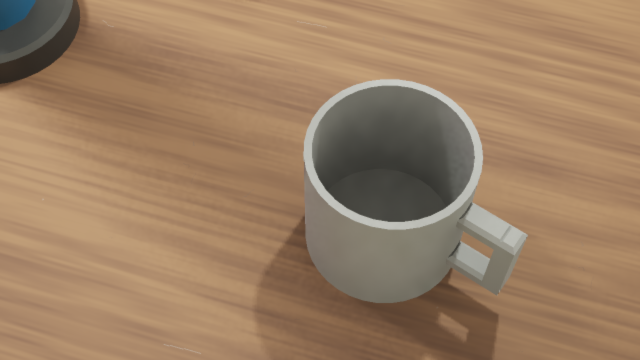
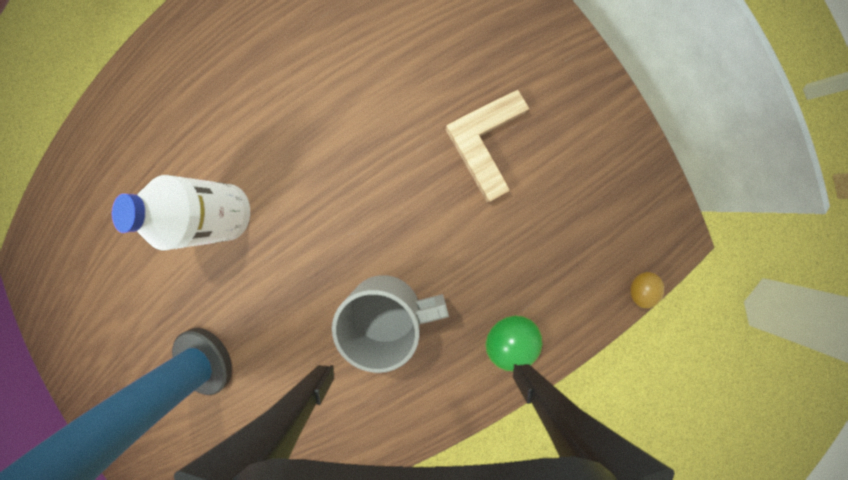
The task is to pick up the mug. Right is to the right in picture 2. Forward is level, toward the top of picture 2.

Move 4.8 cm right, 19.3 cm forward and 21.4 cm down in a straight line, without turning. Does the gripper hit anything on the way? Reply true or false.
true
